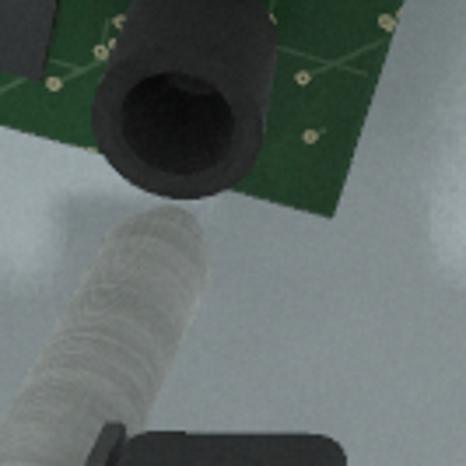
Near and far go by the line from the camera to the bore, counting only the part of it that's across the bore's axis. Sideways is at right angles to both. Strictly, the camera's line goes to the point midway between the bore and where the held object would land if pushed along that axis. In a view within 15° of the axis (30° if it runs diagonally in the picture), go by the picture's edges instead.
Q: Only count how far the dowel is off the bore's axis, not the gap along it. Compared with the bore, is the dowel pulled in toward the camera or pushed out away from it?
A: Pushed out

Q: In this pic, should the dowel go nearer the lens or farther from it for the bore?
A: Nearer

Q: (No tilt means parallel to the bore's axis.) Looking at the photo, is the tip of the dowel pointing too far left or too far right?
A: It's pointing too far right.

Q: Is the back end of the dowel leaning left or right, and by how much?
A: Left, 6°

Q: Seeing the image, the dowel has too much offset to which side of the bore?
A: The right

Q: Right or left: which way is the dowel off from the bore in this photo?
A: It's off to the right.

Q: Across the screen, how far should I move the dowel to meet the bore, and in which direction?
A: 2 mm to the left

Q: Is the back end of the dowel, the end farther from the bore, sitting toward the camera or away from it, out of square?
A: Away from it

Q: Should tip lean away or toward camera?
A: away
